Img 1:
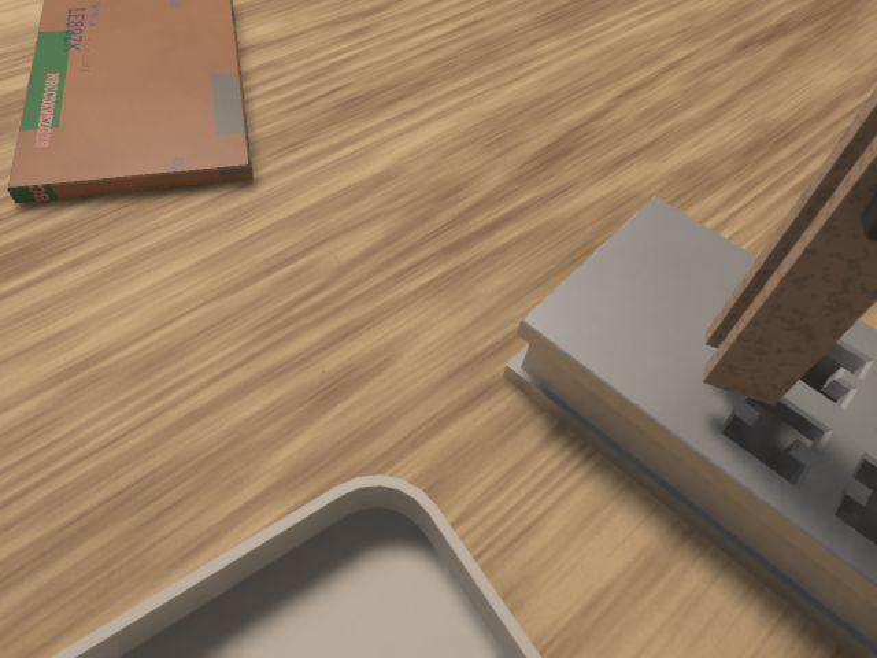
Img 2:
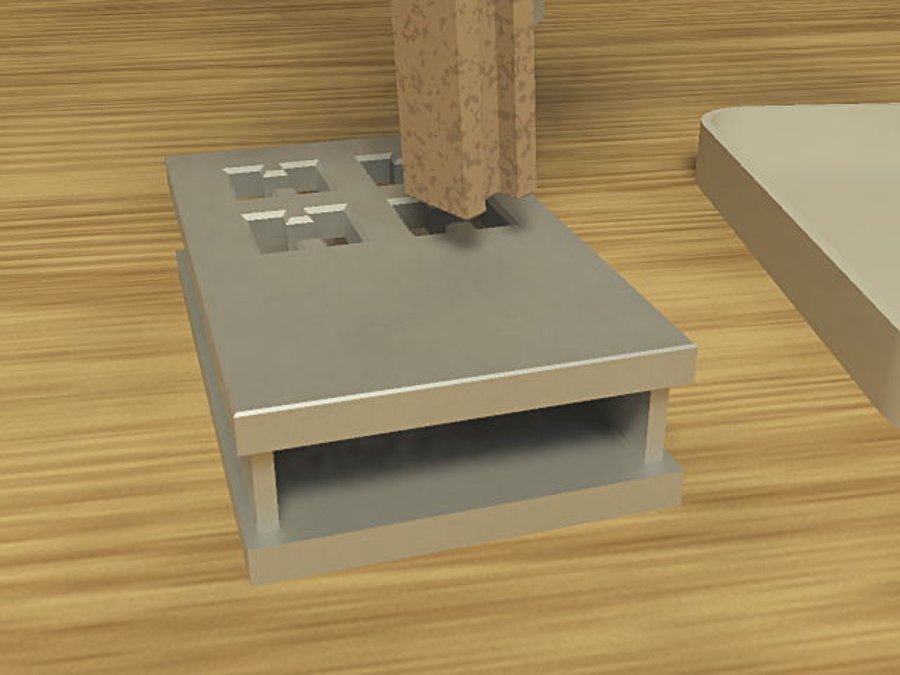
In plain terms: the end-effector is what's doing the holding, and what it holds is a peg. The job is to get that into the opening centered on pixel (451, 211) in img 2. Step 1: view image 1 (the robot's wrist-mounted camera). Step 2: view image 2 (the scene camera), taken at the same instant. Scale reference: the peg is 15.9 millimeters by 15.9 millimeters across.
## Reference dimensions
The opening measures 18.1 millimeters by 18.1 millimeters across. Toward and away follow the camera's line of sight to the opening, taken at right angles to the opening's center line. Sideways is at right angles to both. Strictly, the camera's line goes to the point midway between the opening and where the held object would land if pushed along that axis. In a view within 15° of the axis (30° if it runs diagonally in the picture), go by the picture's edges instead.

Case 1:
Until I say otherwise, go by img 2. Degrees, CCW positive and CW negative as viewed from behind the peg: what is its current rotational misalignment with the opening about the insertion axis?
23°

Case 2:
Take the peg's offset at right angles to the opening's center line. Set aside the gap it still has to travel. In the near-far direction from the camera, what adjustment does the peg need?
Move it farther from the camera.

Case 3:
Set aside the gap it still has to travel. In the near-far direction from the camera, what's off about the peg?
It's too near the camera.

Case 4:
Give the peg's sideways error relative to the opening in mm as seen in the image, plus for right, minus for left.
+3.4 mm

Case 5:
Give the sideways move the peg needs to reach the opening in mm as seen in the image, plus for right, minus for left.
-3.4 mm

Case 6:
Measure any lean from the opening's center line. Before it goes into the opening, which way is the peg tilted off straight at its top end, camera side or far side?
Camera side

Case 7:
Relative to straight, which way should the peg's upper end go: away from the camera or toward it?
Its upper end should go away from the camera.

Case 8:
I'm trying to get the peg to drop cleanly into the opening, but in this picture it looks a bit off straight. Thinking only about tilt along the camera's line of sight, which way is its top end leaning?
Toward the camera

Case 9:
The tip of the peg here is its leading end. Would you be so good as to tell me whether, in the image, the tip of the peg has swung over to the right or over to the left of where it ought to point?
It has swung 3° over to the right.

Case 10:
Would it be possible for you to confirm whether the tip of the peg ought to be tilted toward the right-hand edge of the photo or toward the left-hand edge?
It ought to be tilted toward the left-hand edge.
